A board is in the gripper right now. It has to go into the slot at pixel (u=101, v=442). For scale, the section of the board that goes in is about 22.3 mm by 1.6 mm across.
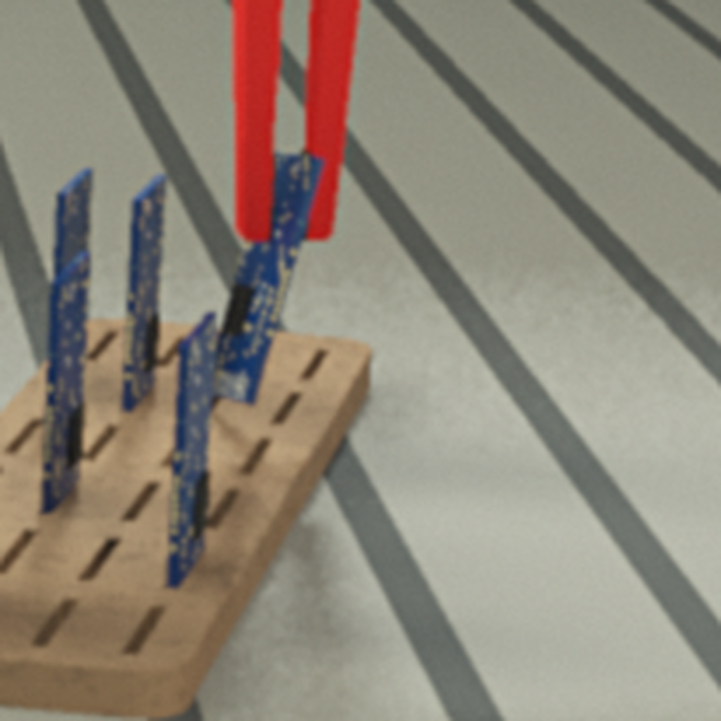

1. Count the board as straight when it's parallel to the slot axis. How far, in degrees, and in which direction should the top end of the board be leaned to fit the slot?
13° to the left
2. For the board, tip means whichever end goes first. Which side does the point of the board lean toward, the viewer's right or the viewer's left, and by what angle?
The viewer's left, 13°
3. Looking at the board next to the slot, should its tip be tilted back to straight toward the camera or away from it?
Its tip should be tilted back away from the camera.
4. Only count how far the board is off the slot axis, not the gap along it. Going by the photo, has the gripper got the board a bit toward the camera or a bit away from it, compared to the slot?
A bit away from the camera, 17 mm.
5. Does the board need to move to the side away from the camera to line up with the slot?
No
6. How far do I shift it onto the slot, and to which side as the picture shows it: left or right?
19 mm to the left
